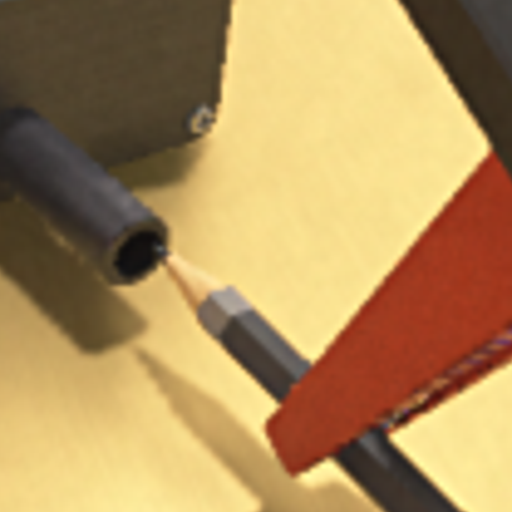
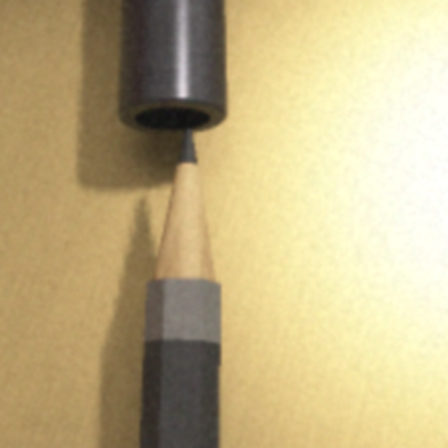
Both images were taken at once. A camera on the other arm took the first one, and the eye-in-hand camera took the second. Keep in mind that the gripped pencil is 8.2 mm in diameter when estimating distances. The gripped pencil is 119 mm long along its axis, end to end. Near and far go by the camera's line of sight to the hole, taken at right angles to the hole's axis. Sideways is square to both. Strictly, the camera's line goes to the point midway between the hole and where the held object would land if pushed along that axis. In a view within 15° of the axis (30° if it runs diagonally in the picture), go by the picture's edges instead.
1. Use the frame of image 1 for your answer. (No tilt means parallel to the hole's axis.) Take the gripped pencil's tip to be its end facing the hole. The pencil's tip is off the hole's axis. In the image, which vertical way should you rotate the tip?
Down

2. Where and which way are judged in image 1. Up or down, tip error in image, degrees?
Up 2.7°

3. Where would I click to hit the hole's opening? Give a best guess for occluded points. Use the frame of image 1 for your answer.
[138, 253]

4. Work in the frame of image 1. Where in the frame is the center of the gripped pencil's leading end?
[155, 246]

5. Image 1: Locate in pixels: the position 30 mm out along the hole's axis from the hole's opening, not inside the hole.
[255, 357]

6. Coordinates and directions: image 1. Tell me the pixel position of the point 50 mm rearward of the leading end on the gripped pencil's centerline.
[354, 443]

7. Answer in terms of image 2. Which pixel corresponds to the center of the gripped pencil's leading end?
[188, 129]

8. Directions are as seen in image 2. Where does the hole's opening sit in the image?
[172, 118]

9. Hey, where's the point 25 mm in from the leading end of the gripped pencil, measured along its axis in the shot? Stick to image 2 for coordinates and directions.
[181, 365]

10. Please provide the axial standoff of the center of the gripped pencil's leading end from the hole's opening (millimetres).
2 mm

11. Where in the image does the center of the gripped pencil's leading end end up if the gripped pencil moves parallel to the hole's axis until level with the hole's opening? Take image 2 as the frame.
[188, 114]

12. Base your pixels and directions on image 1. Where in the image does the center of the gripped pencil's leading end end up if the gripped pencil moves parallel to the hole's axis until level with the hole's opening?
[148, 240]
